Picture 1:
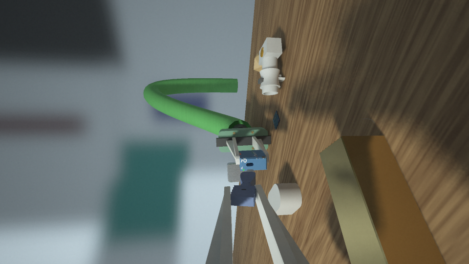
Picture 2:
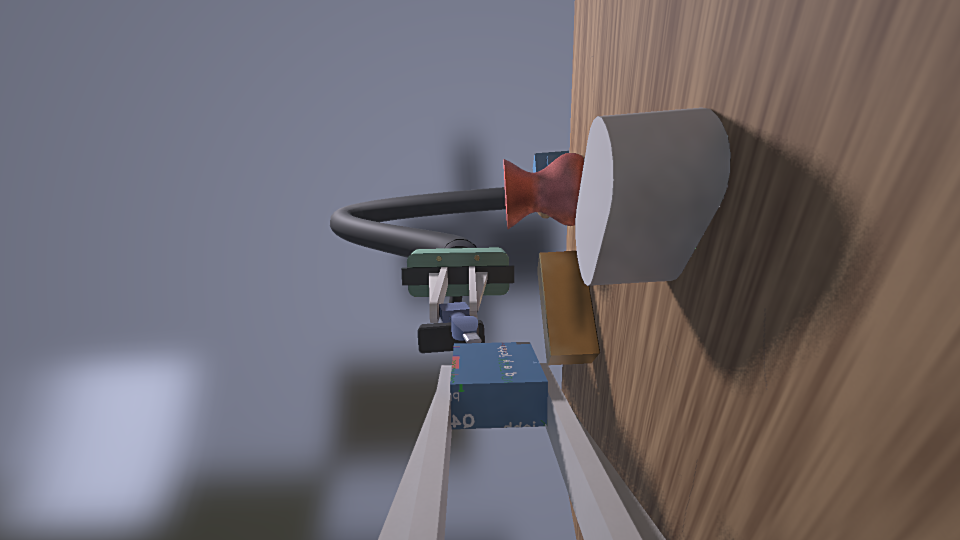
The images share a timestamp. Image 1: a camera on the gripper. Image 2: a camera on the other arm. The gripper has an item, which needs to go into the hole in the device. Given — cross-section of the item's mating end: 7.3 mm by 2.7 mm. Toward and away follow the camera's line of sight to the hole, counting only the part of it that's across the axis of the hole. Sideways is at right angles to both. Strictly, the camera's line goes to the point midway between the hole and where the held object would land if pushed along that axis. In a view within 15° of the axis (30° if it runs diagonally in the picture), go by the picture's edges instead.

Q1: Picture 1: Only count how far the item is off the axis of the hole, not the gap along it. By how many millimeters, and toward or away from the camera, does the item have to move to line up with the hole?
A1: 2.2 mm away from the camera.
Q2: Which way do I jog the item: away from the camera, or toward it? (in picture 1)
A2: away
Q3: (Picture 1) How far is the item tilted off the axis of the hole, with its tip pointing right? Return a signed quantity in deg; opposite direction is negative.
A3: +11
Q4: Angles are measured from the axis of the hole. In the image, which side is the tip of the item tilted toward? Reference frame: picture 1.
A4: Right
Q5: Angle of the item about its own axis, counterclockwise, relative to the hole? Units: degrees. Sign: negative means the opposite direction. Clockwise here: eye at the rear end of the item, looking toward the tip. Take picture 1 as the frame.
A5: 0
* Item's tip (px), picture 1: [250, 170]
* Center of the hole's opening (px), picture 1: [249, 164]
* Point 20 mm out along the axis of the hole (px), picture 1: [252, 170]
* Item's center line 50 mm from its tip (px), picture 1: [244, 192]
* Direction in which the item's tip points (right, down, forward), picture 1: [0.17, -0.13, 0.98]
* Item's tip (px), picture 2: [474, 341]
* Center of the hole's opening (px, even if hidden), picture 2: [481, 359]
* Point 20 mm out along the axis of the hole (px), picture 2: [479, 342]
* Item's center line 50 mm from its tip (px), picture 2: [455, 313]
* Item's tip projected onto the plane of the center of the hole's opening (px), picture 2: [475, 362]
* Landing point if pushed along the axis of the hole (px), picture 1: [247, 163]
